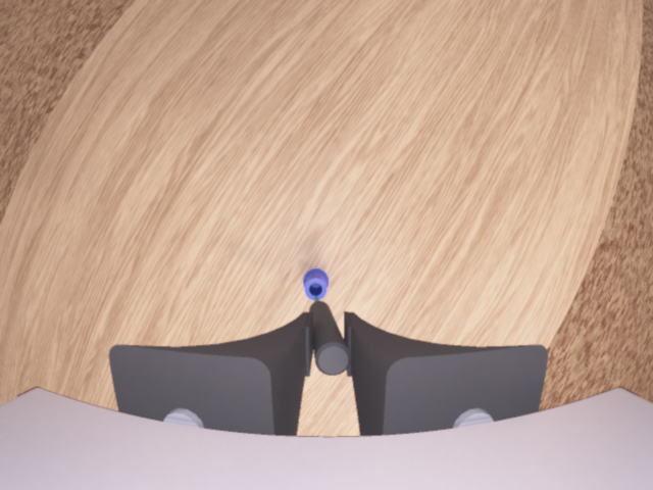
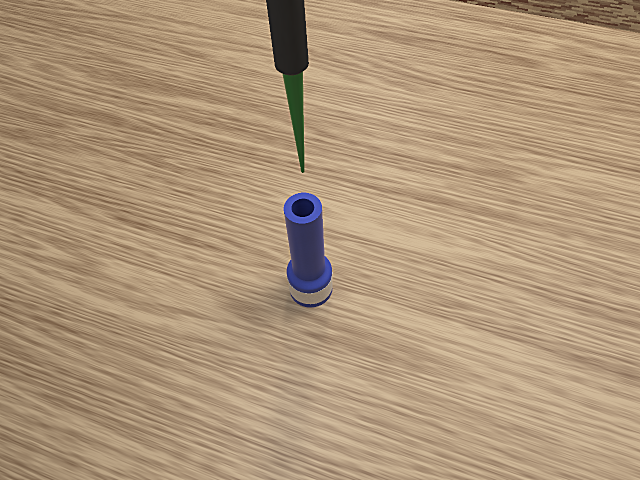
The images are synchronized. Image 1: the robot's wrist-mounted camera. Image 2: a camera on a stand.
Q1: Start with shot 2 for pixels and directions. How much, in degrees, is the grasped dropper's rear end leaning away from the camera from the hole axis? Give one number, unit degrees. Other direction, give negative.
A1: +3
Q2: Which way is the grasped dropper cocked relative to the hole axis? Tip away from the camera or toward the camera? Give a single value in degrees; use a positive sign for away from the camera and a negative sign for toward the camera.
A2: -3
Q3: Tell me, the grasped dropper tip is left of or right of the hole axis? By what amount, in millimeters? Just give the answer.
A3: 1.4 mm right
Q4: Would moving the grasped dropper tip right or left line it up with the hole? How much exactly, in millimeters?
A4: 1.4 mm left
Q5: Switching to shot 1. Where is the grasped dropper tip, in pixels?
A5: (315, 296)
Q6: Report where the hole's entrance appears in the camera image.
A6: (315, 289)
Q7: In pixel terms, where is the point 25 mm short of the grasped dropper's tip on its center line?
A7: (317, 303)
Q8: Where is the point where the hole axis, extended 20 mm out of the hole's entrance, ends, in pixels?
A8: (315, 293)
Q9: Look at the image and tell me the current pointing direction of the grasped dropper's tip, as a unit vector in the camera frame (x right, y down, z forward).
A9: [-0.08, 0.00, 1.00]
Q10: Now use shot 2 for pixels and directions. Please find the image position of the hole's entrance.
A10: (302, 207)
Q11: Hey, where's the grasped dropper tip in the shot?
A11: (302, 171)
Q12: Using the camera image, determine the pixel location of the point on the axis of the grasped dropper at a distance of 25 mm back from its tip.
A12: (297, 120)
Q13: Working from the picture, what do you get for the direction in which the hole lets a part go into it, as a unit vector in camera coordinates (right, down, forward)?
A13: [0.03, 0.55, 0.83]
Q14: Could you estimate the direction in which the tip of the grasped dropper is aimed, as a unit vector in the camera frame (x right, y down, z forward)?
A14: [0.05, 0.59, 0.81]
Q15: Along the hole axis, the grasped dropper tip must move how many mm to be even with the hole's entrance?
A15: 22.2 mm
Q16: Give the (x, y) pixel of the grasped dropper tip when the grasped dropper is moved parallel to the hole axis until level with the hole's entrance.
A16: (306, 206)
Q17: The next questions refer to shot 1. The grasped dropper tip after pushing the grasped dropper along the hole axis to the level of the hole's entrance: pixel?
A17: (315, 291)
